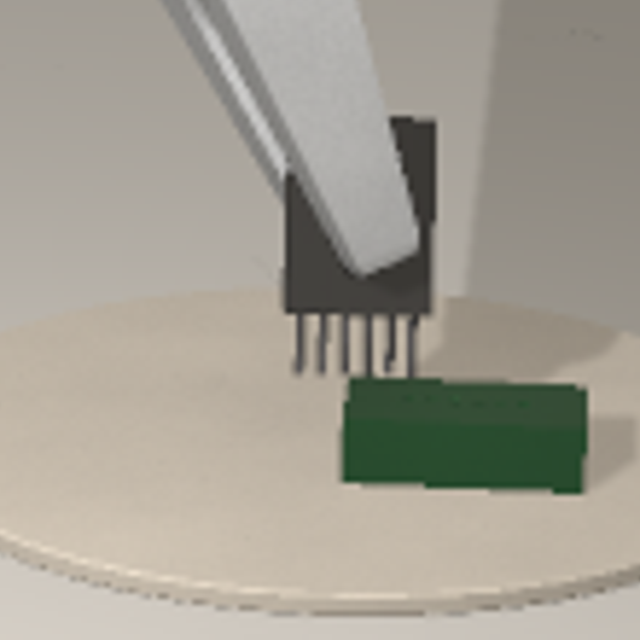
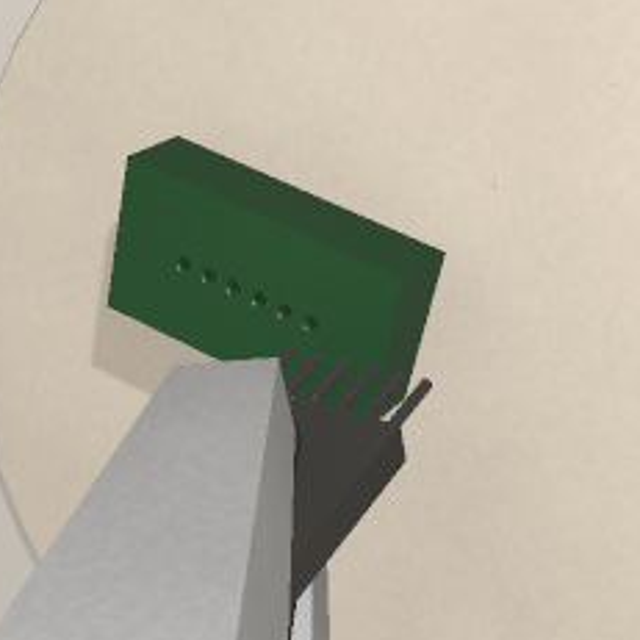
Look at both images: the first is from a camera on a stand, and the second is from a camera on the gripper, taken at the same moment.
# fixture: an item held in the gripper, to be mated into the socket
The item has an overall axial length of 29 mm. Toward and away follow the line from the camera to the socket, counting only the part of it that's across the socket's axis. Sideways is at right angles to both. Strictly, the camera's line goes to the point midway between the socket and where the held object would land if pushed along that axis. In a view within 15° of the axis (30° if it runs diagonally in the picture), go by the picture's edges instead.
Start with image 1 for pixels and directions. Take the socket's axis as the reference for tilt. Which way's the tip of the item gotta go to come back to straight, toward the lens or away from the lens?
Away
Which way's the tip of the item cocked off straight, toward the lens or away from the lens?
Toward
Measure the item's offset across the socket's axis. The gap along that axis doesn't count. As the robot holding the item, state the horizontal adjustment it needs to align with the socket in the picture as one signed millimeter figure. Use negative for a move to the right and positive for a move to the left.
-12.3 mm
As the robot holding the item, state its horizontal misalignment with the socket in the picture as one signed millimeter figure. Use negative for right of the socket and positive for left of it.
+12.3 mm
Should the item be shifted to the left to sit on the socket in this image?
No
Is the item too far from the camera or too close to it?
Too far from the camera, by 0.8 mm.
